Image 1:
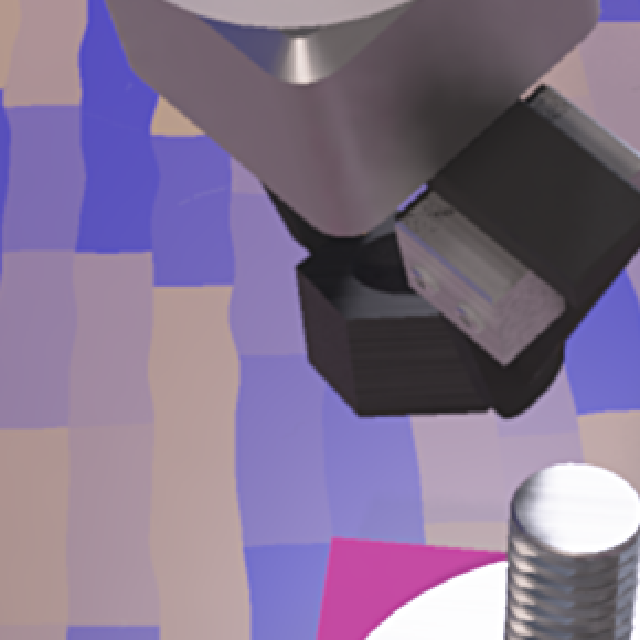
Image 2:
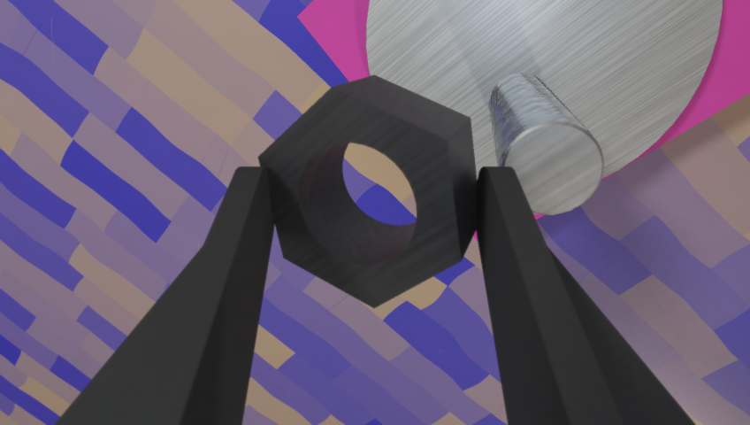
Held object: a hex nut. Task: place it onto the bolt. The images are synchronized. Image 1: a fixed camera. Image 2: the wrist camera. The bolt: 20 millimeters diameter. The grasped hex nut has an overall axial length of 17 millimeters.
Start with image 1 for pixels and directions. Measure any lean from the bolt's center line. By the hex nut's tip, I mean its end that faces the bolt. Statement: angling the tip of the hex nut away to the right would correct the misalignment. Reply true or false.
false

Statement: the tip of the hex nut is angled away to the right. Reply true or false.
true

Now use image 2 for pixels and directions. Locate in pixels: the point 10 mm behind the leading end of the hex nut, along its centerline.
(371, 192)

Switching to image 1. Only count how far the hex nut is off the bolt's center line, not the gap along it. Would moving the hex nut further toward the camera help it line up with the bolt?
Yes

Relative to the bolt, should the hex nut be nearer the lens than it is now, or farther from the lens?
Nearer

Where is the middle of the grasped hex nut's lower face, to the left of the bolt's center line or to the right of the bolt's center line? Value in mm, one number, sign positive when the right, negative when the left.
-22.7

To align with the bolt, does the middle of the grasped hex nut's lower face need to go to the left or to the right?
Right

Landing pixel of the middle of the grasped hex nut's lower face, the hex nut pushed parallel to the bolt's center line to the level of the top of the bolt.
(428, 405)

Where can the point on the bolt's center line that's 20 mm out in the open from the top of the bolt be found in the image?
(586, 402)

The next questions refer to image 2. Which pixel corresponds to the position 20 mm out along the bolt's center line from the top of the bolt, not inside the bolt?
(571, 211)

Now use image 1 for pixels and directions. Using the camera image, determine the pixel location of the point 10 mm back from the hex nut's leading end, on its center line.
(423, 301)

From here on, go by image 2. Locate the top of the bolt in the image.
(551, 170)

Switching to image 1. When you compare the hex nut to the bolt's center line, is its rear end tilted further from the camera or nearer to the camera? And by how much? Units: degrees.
Further, 8°

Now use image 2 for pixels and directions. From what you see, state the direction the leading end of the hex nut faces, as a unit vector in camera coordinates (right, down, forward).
[0.37, -0.36, 0.86]

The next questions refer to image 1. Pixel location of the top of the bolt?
(577, 507)

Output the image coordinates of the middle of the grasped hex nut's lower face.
(430, 358)

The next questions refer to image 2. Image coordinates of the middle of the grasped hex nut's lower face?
(391, 175)

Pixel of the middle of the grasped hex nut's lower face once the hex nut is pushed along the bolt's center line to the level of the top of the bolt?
(398, 160)

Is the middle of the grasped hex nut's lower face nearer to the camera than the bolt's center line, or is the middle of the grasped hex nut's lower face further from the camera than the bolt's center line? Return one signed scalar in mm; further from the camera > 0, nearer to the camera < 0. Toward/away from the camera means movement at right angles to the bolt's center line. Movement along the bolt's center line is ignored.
-3.1

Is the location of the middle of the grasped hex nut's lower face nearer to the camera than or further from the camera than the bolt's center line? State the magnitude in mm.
Nearer, 3.1 mm
